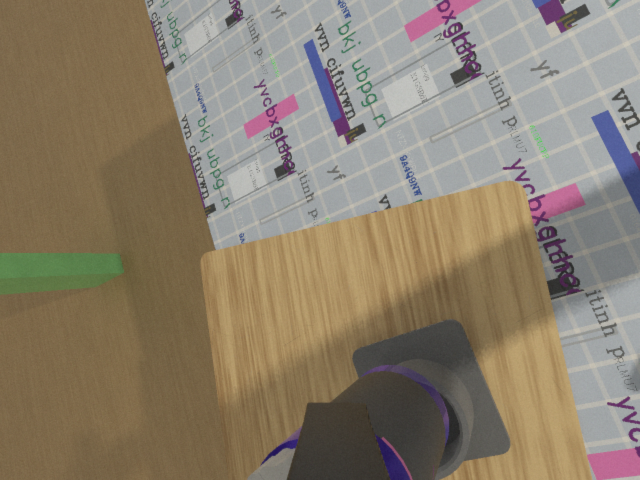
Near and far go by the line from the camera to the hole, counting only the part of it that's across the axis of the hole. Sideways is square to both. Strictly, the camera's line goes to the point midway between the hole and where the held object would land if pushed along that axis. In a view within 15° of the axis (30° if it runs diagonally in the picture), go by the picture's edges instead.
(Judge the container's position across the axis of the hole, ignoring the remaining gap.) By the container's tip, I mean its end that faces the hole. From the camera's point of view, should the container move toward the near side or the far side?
Toward the far side.
